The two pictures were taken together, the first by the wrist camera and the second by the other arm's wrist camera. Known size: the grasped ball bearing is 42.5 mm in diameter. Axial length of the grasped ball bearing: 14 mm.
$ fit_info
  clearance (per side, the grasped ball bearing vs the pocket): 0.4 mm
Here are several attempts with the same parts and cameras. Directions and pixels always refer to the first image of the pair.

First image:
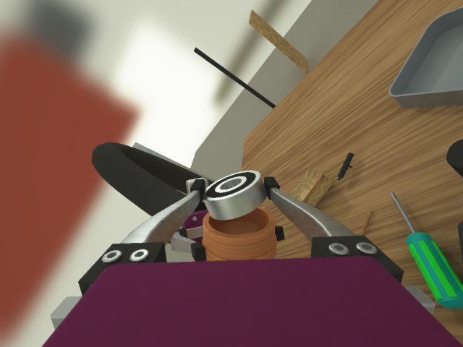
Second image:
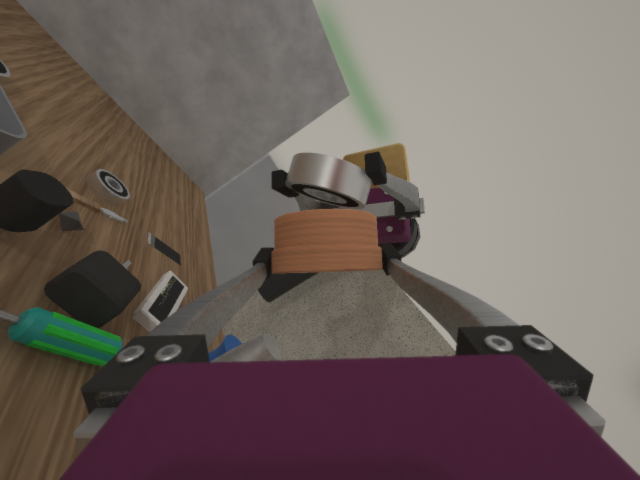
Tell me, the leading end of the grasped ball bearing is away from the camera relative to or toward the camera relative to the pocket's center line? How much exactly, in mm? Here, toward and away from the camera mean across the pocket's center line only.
0 mm
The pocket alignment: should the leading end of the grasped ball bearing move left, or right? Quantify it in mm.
0 mm
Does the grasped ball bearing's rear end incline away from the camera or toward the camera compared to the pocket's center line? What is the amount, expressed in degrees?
toward, 2°
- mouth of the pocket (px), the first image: [238, 217]
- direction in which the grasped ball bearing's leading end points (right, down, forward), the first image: [0.35, 0.89, 0.28]
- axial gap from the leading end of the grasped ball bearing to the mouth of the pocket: 13 mm

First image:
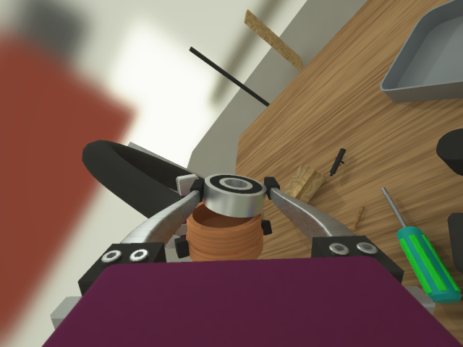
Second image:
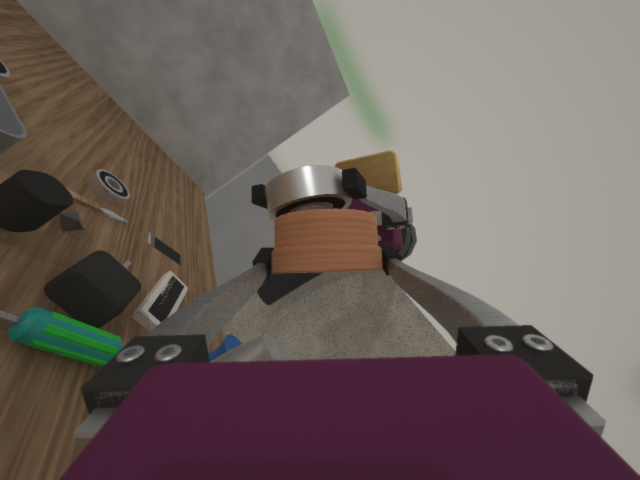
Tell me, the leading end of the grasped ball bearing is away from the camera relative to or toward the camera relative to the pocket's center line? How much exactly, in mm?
away, 3 mm
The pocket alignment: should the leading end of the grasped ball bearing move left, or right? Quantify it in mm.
left, 7 mm
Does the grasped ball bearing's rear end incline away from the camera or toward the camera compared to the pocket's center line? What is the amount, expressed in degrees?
toward, 1°
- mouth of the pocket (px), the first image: [223, 211]
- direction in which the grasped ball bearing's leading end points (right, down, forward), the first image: [-0.14, 0.95, 0.28]
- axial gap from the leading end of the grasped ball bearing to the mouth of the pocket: 5 mm

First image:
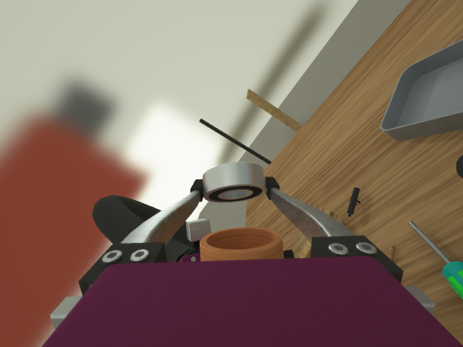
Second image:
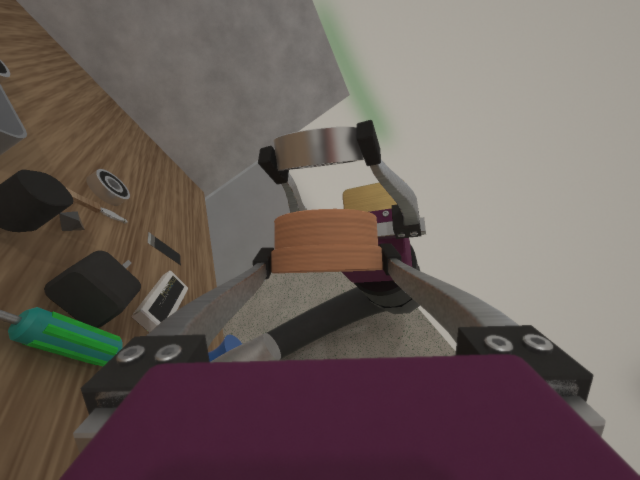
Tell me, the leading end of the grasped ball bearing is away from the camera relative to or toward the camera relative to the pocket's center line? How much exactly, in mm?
away, 7 mm
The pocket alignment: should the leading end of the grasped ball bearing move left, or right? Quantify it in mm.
right, 1 mm
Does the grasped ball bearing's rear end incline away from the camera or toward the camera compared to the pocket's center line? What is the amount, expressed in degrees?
away, 21°
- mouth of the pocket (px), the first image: [240, 237]
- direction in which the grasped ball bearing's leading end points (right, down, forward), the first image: [0.11, 0.92, -0.37]
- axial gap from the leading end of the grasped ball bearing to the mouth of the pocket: 26 mm

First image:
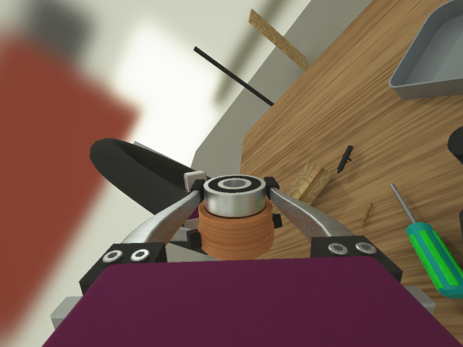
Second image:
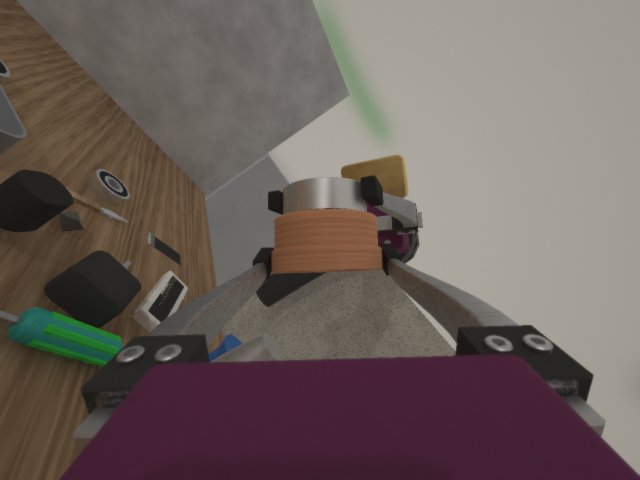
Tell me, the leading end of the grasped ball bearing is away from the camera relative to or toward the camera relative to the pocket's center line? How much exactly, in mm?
0 mm
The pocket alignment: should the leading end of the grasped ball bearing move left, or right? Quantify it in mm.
0 mm
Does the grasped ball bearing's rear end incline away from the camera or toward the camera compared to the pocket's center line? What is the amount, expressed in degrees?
0°
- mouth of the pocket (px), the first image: [235, 204]
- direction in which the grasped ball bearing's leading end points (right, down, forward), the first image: [0.04, 0.96, 0.27]
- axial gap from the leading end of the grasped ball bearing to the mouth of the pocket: 1 mm

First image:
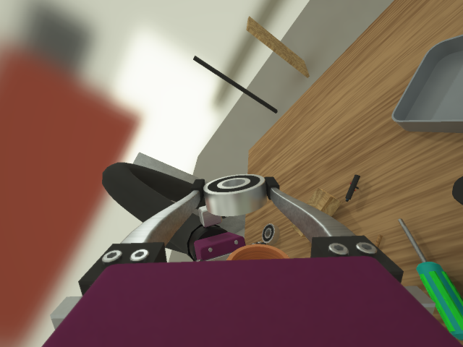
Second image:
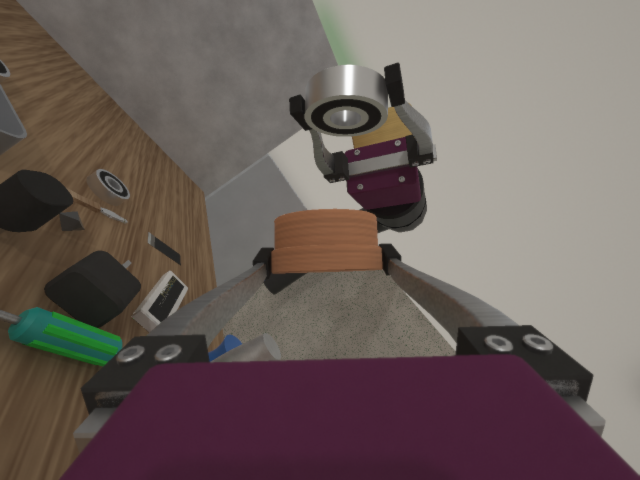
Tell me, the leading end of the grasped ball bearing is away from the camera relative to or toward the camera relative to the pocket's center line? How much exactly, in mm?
toward, 1 mm
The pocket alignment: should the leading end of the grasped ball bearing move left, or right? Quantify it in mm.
right, 13 mm
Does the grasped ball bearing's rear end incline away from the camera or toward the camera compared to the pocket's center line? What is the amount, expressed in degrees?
away, 1°
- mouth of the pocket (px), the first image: [258, 263]
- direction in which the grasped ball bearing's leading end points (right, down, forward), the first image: [0.15, 0.96, 0.24]
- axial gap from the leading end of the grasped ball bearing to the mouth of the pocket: 52 mm
